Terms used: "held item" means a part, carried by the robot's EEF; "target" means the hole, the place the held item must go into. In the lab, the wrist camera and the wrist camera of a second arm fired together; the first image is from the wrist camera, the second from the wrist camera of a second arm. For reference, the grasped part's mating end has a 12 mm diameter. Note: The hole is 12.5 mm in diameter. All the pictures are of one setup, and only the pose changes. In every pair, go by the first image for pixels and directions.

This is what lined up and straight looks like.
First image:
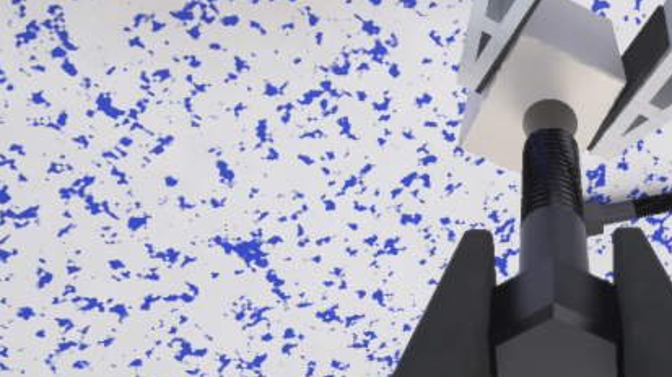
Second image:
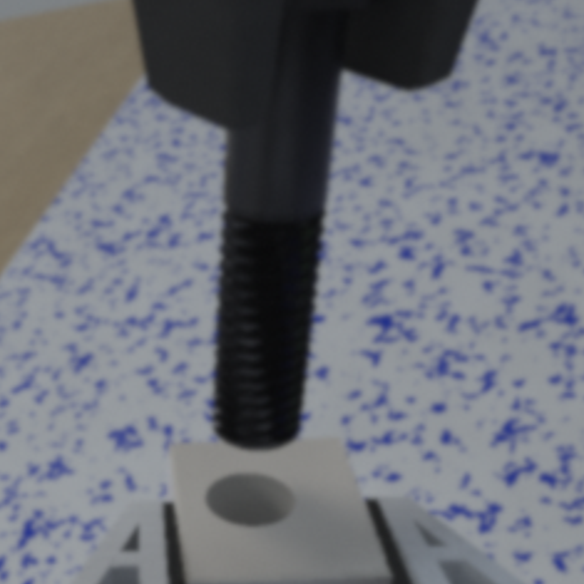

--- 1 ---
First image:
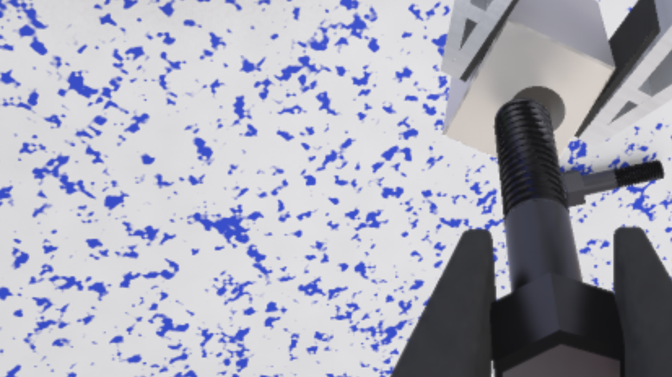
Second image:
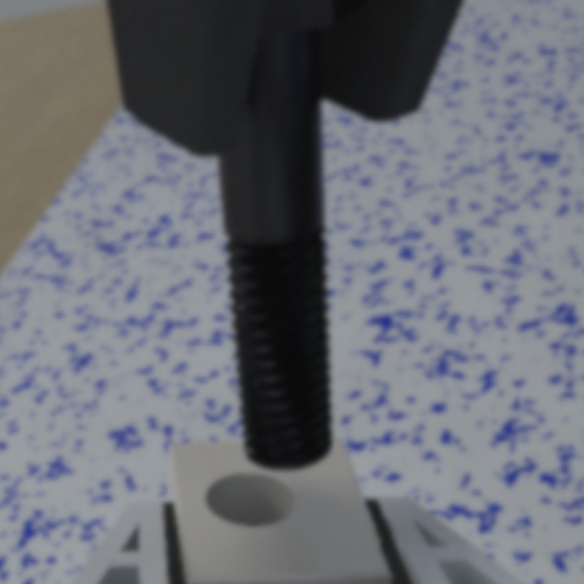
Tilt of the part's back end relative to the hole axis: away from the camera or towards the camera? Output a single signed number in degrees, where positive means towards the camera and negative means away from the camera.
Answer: -7.7

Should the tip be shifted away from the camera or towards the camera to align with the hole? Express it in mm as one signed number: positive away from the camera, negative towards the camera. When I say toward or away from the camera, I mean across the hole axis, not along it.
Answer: +3.1
